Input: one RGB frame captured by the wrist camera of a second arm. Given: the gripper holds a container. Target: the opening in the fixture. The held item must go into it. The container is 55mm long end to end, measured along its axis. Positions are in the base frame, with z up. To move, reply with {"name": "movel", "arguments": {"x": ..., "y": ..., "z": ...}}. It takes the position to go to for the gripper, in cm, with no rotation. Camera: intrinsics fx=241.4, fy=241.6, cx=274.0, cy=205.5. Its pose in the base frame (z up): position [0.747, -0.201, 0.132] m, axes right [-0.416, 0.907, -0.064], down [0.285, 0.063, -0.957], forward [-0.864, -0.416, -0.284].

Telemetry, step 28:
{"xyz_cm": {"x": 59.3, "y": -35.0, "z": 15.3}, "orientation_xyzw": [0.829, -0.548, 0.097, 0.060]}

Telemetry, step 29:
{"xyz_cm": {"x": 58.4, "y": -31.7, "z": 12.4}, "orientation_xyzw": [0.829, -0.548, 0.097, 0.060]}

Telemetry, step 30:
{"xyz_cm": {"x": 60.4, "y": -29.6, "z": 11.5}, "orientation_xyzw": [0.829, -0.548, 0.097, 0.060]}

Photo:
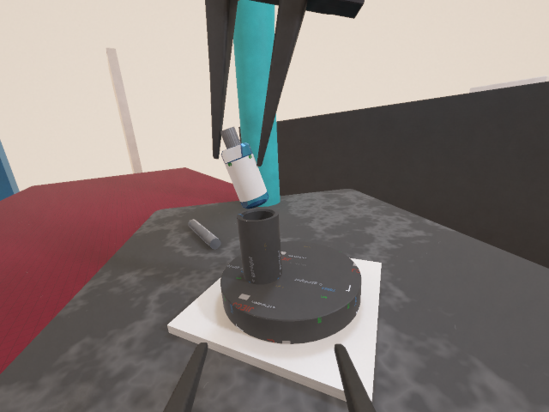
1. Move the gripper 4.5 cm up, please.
{"name": "movel", "arguments": {"x": 60.4, "y": -29.6, "z": 16.0}}
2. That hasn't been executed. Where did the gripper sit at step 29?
{"x": 58.4, "y": -31.7, "z": 12.4}
